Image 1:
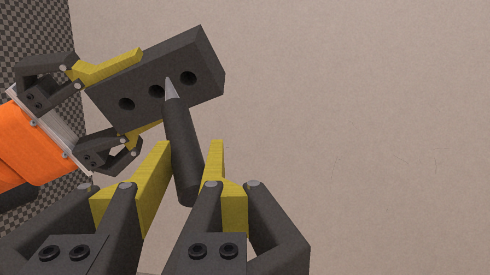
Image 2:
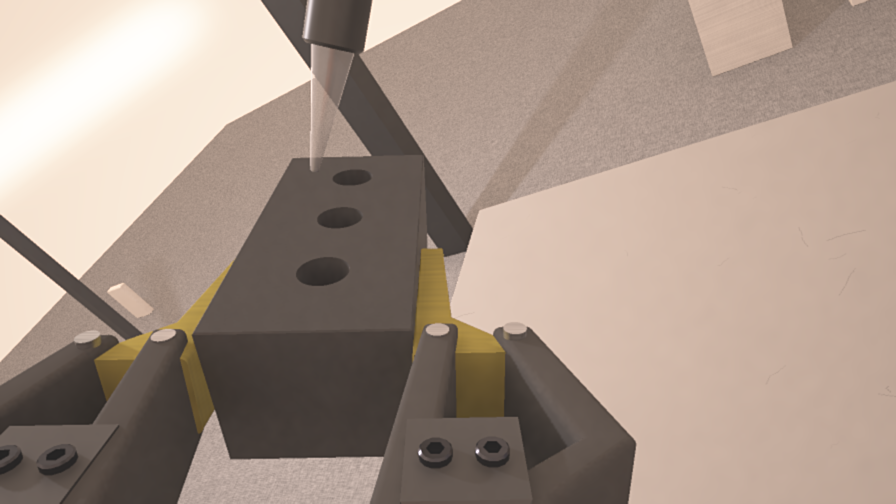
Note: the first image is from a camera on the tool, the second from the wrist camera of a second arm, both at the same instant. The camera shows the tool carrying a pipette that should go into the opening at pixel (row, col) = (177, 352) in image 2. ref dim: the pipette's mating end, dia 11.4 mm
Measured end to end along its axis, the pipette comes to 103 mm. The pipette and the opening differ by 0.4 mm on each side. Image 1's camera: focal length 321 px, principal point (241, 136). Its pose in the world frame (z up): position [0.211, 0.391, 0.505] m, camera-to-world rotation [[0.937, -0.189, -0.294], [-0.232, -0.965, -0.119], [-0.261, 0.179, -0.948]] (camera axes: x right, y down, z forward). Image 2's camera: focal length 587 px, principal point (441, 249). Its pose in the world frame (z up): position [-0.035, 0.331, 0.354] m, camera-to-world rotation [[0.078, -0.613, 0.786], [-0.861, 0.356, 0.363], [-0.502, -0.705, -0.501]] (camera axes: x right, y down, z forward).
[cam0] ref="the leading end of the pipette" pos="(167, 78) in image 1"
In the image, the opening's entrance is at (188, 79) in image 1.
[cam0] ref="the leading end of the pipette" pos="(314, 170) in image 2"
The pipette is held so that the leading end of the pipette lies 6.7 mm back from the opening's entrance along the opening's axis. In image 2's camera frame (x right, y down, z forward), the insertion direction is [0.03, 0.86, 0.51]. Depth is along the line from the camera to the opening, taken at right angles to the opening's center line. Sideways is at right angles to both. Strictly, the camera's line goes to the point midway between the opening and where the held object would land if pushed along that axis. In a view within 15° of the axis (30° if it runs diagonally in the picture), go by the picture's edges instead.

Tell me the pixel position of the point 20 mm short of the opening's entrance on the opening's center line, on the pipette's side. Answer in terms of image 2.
(345, 113)
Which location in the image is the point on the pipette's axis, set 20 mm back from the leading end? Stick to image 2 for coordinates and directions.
(325, 100)
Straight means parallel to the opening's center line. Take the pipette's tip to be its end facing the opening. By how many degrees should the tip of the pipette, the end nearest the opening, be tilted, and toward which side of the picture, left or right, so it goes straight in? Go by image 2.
16° to the right
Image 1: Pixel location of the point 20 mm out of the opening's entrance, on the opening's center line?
(183, 92)
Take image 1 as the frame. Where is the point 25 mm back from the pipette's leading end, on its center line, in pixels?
(172, 99)
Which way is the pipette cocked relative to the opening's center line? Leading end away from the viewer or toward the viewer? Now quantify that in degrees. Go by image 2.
10 degrees toward
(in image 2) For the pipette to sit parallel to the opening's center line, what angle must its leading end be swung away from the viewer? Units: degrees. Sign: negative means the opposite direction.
10
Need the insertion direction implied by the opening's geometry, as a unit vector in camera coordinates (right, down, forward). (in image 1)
[0.01, -0.59, 0.81]
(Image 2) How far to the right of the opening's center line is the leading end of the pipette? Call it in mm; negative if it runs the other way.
-10.7
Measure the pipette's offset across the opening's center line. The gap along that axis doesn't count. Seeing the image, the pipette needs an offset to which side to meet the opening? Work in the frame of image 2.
The right
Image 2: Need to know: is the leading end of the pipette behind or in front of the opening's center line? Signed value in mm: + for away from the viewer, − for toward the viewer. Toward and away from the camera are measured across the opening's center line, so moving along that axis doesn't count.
-8.2
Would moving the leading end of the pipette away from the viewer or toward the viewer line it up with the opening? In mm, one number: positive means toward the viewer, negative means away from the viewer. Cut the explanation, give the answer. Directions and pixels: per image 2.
-8.2
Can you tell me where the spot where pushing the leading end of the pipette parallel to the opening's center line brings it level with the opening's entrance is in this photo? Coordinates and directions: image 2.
(317, 192)
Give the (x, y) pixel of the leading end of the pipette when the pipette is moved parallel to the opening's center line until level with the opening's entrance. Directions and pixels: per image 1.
(169, 73)
